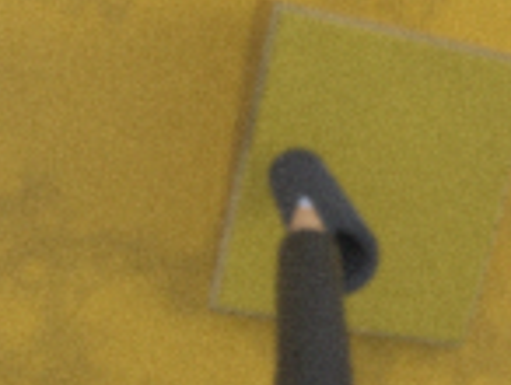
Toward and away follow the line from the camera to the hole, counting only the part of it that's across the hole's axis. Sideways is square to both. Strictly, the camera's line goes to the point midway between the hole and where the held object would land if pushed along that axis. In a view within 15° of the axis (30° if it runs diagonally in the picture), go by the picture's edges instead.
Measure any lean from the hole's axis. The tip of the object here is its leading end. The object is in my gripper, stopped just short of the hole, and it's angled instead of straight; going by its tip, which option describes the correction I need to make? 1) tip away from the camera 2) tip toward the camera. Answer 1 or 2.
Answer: 1
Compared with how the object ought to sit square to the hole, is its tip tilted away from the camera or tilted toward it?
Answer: Toward it
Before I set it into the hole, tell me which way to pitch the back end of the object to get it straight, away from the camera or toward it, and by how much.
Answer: Toward the camera by 4°
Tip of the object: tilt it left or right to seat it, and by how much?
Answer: Left by 9°
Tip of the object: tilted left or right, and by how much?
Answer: Right by 9°
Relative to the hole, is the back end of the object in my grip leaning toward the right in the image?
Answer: No
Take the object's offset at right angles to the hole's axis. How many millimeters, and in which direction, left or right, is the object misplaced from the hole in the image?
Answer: 1.1 mm, left
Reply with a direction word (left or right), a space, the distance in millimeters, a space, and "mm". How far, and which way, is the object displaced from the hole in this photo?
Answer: left 1.1 mm
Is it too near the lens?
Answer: Yes
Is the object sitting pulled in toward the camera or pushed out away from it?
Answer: Pulled in toward the camera, 15.7 mm.
